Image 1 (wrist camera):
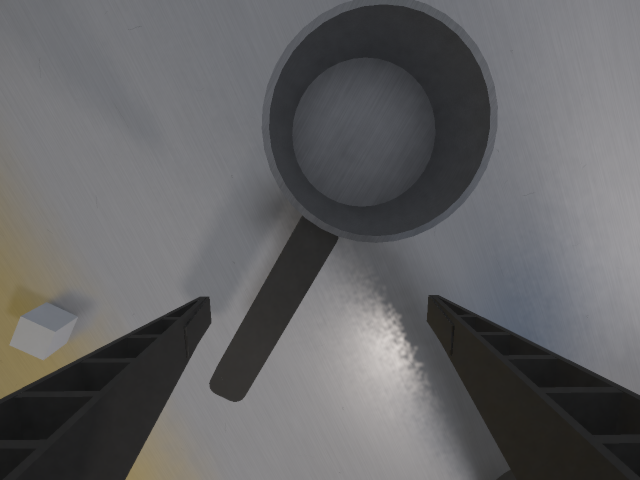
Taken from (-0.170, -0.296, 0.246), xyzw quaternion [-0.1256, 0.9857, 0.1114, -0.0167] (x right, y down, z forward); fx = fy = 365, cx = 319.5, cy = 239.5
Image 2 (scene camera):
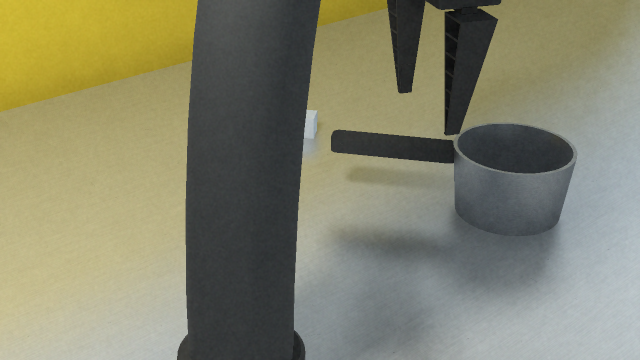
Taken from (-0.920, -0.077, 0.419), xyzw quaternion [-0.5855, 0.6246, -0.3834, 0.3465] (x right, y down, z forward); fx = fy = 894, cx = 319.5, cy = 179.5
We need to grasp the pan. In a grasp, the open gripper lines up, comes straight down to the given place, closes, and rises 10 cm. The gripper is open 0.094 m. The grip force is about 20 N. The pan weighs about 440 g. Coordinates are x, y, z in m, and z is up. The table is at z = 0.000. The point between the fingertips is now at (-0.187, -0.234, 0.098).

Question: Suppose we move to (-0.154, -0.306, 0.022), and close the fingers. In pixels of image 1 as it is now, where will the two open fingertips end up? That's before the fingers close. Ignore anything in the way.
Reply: (215, 132) and (375, 131)

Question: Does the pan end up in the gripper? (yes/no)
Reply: yes
